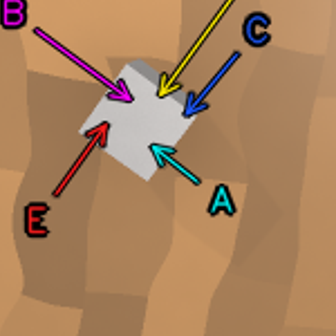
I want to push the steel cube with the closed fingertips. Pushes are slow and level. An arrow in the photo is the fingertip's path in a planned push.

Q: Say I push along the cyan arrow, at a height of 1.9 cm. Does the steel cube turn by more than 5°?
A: Yes.
